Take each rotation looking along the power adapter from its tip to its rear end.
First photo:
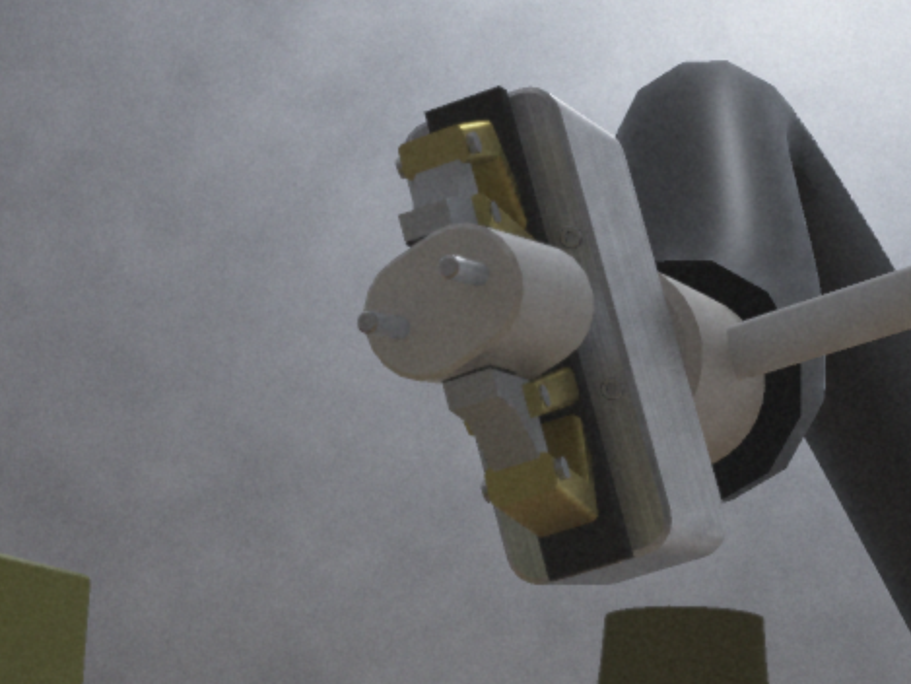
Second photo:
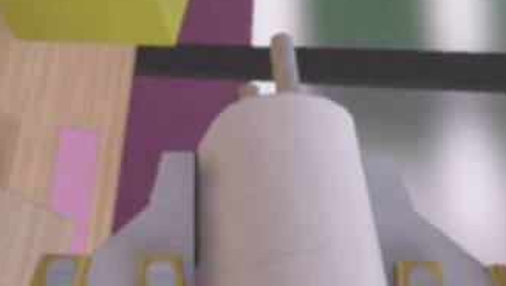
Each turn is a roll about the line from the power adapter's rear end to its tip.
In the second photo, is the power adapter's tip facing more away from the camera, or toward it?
away
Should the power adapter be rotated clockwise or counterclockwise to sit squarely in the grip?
clockwise
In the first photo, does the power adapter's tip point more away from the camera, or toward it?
toward
